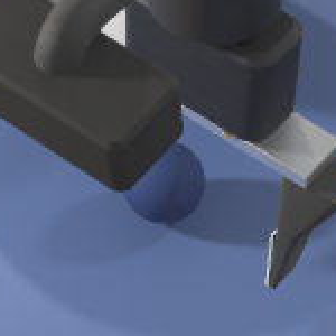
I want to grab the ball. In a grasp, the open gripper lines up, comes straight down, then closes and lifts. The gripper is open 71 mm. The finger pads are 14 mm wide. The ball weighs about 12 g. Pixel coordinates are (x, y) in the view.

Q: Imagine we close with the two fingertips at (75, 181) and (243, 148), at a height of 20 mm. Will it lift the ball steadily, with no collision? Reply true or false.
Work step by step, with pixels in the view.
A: Way in: clear.
The fingers overlap it by 14 mm from their tips.
Width at the pads: 32 mm
Once gripped, the pads press on it about 10° from head-on.
Weight: about 12 g
Center of mass: (163, 181), 6 mm horizontally from the middle of where it's gripped
The pads can hold that.
Answer: true
